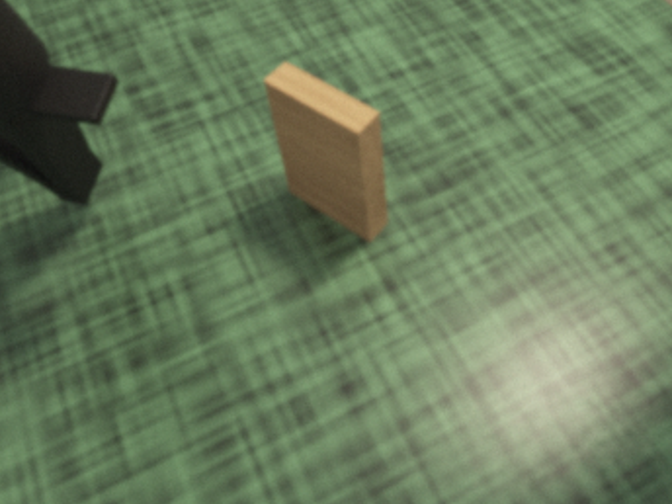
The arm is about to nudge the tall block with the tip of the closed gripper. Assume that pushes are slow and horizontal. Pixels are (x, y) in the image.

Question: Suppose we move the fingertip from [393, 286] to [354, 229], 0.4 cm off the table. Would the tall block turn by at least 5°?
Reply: Yes.
